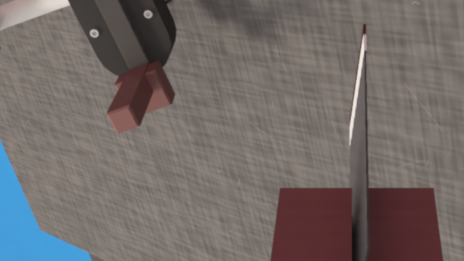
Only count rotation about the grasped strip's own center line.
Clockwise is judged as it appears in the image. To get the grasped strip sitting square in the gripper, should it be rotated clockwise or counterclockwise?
counterclockwise
